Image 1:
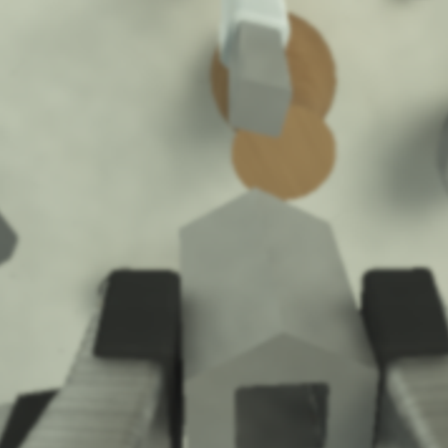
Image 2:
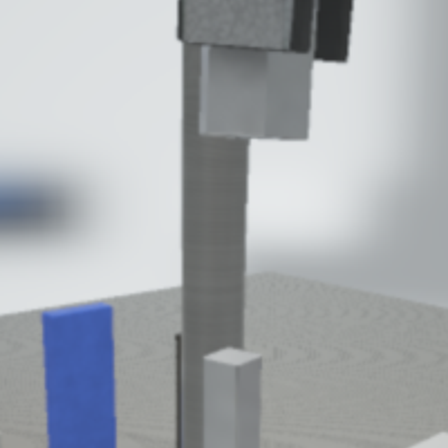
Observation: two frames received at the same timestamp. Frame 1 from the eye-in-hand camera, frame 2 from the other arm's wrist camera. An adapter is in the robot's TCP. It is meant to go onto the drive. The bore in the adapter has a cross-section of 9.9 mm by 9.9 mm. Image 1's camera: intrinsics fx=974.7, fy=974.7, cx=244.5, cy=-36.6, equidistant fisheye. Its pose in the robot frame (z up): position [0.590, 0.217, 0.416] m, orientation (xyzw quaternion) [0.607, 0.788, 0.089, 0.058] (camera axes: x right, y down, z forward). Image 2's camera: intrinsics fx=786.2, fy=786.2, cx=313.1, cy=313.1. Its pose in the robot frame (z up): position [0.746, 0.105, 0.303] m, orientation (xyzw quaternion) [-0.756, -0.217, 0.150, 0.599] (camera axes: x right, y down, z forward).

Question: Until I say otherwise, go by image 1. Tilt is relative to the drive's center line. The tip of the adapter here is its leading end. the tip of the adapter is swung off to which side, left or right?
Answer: left
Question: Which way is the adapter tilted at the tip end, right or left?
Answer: Left
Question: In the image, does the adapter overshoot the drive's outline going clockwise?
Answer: No.
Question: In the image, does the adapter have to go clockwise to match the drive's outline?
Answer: Yes.
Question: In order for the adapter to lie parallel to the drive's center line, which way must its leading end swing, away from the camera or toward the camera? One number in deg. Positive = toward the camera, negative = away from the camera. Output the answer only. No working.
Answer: -0.9
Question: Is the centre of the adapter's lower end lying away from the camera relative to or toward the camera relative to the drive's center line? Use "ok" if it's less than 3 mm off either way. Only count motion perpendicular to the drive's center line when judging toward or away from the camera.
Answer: Away
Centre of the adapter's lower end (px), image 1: (254, 262)
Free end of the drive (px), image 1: (260, 108)
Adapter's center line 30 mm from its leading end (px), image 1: (277, 397)
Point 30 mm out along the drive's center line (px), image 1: (267, 178)
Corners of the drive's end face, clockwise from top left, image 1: (241, 78), (293, 90), (279, 138), (228, 126)
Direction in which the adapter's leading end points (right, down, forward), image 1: [-0.07, -0.22, 0.97]
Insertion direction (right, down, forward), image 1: [-0.02, -0.21, 0.98]
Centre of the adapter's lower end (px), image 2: (253, 137)
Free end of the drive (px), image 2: (232, 356)
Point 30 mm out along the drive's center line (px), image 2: (233, 219)
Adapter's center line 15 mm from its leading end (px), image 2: (256, 59)
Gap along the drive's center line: 47 mm
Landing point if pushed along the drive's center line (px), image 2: (249, 361)
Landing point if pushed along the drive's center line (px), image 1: (247, 133)
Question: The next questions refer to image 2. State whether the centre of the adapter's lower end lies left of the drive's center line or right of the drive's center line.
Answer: Right
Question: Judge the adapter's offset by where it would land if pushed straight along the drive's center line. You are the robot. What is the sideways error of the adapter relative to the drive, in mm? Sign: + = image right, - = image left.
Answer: +4 mm
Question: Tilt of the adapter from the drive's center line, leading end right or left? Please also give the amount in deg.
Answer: Left, 1.8 deg
